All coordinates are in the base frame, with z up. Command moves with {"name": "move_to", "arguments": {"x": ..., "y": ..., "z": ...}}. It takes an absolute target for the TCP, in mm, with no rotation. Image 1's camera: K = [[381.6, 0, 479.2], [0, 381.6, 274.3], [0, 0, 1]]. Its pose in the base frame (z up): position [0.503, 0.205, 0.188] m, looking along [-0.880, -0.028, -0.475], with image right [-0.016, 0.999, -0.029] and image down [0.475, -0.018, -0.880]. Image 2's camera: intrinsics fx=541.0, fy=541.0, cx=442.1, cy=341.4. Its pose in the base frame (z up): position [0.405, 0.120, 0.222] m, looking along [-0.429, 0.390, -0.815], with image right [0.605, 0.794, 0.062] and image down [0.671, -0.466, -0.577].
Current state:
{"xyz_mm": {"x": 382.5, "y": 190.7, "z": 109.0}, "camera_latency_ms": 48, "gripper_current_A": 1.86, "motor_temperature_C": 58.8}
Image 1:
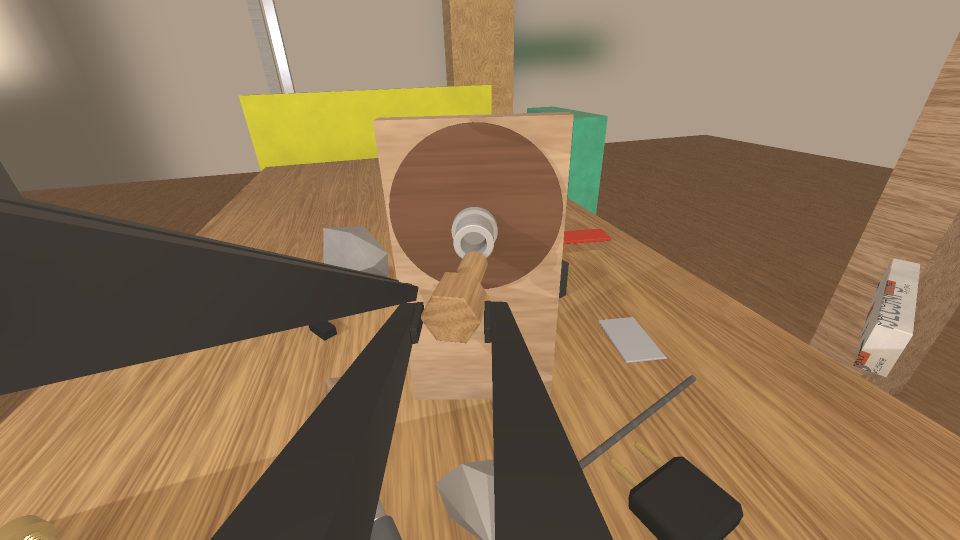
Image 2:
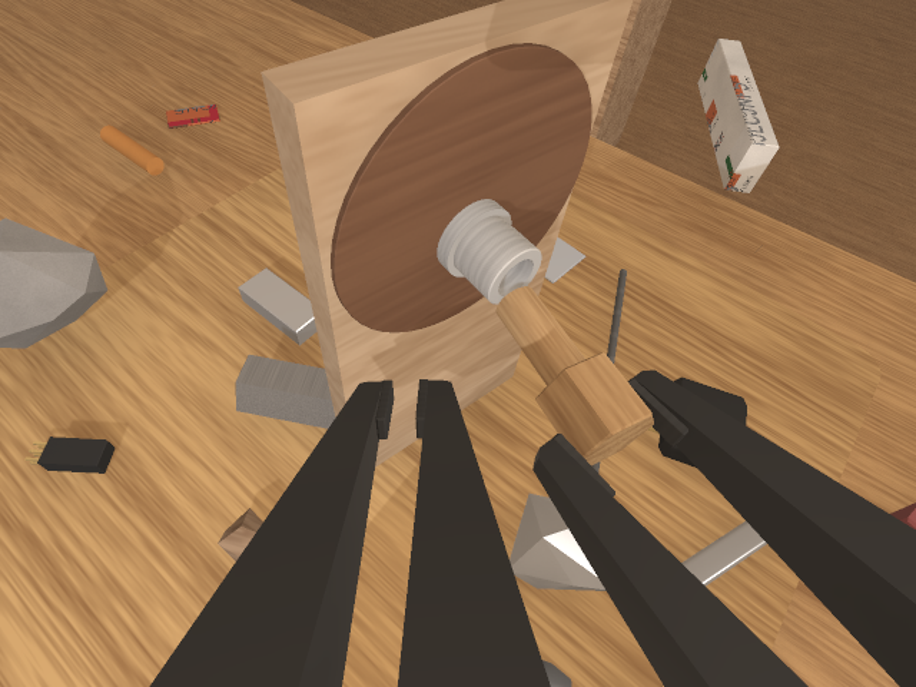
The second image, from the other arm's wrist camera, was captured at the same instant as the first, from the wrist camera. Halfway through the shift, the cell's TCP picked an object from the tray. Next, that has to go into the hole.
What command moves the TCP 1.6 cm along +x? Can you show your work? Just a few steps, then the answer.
Now at {"x": 382.5, "y": 190.7, "z": 109.0}
Move by {"x": 16.0, "y": 0.0, "z": 0.0}
x: 382.5 + 16.0 = 398.5
y: 190.7 + 0.0 = 190.7
z: 109.0 + 0.0 = 109.0
Answer: {"name": "move_to", "arguments": {"x": 398.5, "y": 190.7, "z": 109.0}}
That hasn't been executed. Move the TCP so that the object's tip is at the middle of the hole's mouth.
{"name": "move_to", "arguments": {"x": 381.2, "y": 190.4, "z": 117.6}}
